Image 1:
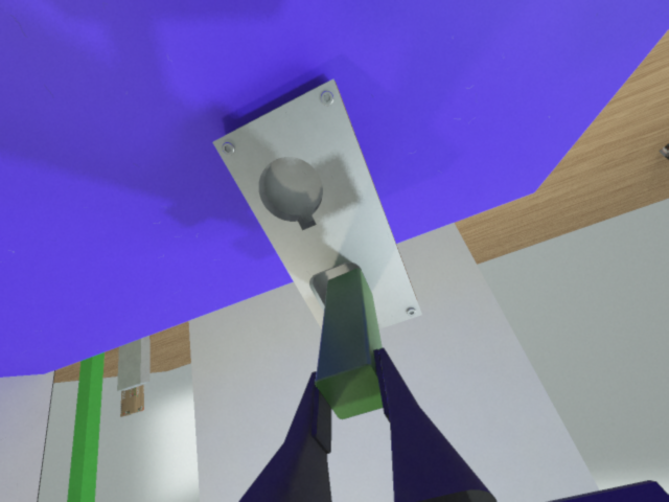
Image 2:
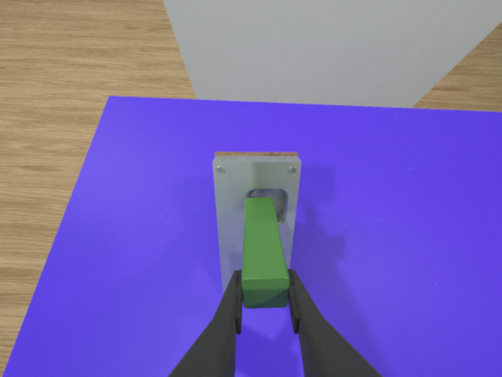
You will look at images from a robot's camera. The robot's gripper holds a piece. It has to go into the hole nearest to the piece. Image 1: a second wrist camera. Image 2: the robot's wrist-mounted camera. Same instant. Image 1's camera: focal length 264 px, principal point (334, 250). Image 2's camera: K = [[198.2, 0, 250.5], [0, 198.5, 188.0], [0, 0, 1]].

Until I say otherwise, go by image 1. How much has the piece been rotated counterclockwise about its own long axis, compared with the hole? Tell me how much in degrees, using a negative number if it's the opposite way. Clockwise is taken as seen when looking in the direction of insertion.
2
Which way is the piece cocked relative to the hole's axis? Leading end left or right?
right
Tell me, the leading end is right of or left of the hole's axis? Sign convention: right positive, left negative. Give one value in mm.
5.3
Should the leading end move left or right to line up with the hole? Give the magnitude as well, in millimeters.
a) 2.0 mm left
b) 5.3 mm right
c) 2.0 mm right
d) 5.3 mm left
d
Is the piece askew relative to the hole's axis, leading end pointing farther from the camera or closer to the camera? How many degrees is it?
farther, 2°
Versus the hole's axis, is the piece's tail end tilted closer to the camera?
yes
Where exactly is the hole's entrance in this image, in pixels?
(341, 290)
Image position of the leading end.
(350, 288)
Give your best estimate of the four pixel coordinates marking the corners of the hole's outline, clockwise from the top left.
(308, 279), (354, 261), (372, 300), (329, 316)
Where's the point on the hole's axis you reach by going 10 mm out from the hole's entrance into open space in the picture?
(341, 300)
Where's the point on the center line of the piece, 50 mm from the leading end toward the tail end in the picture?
(352, 351)
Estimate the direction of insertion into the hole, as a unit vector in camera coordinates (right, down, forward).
[0.01, -0.41, 0.91]
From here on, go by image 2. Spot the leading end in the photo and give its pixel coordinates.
(258, 209)
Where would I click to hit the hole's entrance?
(266, 207)
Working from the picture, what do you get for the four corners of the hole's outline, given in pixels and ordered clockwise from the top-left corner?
(247, 190), (286, 190), (283, 223), (247, 223)
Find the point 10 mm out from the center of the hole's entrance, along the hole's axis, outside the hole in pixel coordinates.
(267, 214)
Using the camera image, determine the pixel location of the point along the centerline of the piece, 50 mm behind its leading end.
(262, 260)
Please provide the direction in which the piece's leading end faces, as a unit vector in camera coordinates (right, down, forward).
[-0.01, -0.45, 0.89]
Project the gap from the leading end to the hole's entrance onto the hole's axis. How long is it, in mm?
1.8 mm
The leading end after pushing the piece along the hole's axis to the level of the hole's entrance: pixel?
(258, 208)
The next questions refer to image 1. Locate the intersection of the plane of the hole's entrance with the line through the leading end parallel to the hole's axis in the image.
(350, 286)
